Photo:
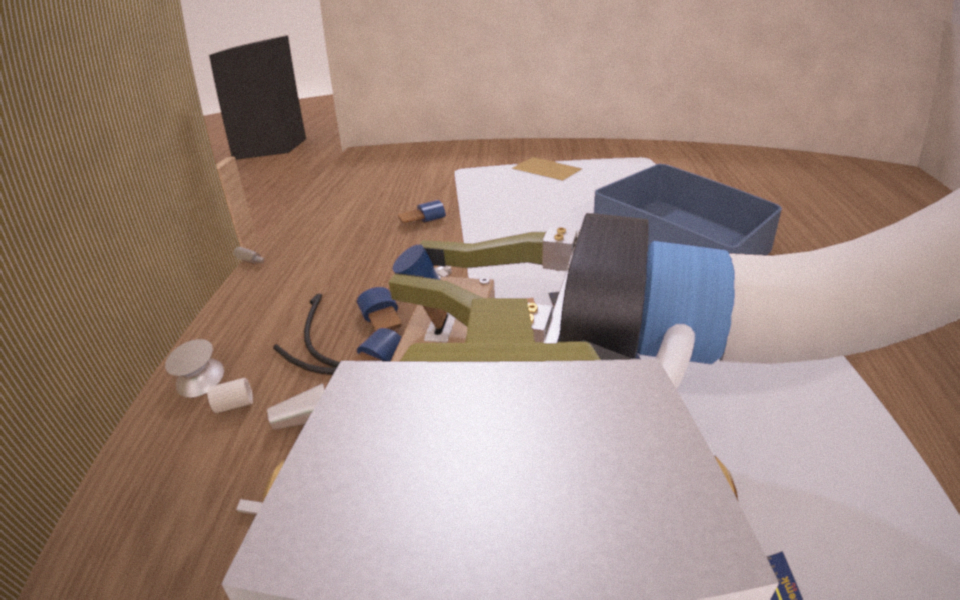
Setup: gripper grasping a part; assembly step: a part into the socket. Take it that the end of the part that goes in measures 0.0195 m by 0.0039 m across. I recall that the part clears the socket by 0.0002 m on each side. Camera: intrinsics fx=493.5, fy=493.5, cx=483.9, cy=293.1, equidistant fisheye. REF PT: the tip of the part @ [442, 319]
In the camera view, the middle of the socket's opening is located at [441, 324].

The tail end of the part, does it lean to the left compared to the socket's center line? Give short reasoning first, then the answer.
Tip at [442, 319]
30 mm back along its center line: [419, 278]
If it were straight, that would be at [436, 276]
The difference has a component of 17.4 px to the left
At about 1.8 px/mm, that's 17.4 / 1.8 = 9.7 mm
Its tail end leans asin(9.7 / 30) = 19° that way, so its tip points to the right
So: yes
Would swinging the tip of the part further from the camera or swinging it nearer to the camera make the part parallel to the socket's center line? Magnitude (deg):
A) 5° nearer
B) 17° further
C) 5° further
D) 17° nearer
C
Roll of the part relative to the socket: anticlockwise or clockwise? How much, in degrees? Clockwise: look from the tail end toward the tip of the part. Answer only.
clockwise, 2°
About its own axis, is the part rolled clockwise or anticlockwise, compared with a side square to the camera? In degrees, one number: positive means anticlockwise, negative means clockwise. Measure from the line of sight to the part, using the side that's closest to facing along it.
-32
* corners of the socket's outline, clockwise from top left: [441, 313], [448, 314], [440, 334], [433, 334]
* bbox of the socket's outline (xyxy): [433, 313, 448, 334]
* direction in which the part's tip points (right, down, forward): [0.38, 0.78, 0.50]
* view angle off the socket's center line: 52°
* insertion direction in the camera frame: [0.06, 0.82, 0.57]
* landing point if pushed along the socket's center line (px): [442, 321]
